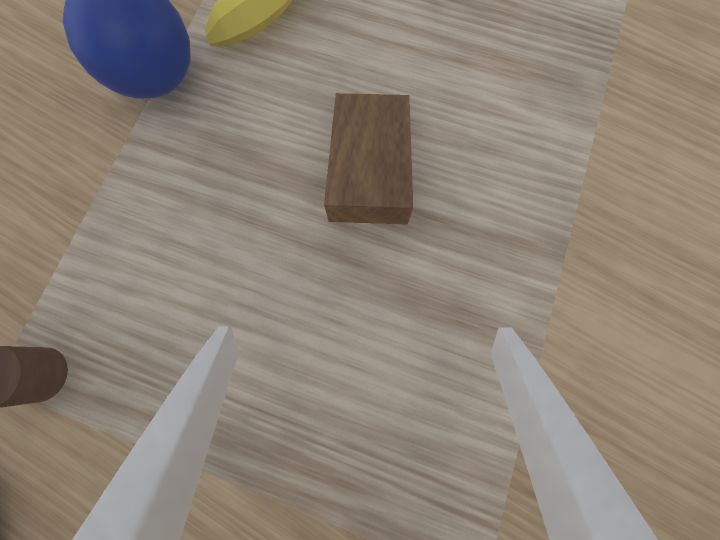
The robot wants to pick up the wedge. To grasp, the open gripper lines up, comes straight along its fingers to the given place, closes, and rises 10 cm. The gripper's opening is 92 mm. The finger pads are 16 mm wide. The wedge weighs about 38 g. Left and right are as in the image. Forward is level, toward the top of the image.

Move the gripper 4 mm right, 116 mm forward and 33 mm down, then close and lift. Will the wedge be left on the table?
Yes
